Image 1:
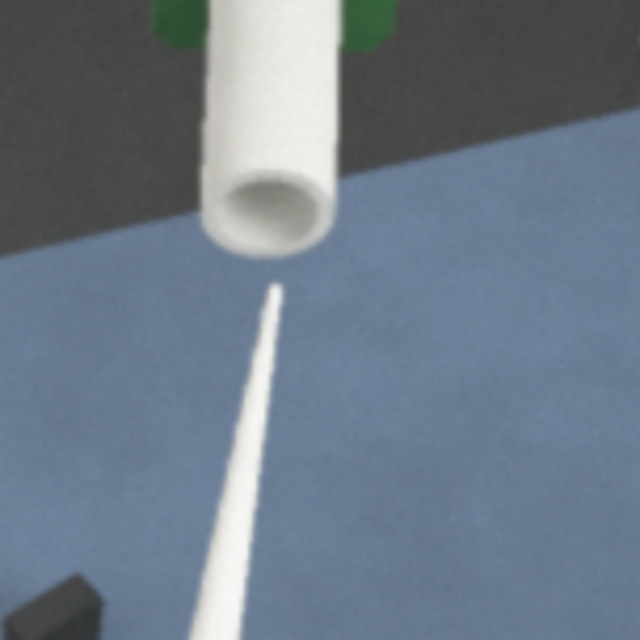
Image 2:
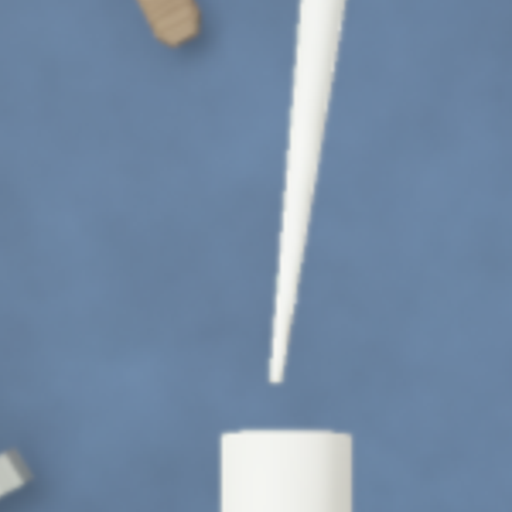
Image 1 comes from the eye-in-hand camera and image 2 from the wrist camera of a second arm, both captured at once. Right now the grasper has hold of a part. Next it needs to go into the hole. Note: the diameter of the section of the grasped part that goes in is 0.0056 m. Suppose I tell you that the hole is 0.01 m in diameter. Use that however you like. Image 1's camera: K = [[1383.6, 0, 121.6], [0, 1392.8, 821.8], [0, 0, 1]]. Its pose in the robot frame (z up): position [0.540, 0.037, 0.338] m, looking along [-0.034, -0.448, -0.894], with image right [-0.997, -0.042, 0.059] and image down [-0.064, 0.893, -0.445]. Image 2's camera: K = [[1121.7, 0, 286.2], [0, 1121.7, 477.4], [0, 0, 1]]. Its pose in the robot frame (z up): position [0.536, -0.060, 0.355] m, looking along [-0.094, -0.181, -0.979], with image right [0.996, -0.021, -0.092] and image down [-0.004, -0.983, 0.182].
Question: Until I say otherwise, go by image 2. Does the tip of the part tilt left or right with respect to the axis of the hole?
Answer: Left

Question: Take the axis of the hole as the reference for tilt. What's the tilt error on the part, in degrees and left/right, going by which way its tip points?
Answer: 7.1° left

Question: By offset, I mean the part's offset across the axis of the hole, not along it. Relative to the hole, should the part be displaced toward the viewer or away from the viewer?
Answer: Toward the viewer

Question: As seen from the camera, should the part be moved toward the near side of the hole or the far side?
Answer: near

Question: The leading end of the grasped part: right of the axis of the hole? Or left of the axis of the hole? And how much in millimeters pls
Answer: Left, 1.1 mm

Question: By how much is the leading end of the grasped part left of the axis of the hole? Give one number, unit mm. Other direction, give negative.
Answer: 1.1
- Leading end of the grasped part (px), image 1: x=275, y=289
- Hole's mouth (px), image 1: x=267, y=215
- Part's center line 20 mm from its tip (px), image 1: x=243, y=471
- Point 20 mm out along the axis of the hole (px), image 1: x=260, y=401
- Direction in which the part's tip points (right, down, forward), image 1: [0.18, -0.95, 0.24]
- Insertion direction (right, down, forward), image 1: [0.05, -0.97, 0.23]
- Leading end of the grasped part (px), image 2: x=275, y=382
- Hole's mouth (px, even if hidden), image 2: x=286, y=436
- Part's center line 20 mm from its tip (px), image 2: x=299, y=190
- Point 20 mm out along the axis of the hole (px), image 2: x=286, y=238
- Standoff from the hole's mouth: 5.9 mm
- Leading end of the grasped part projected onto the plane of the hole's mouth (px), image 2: x=275, y=439
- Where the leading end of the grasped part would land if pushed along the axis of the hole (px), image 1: x=276, y=236
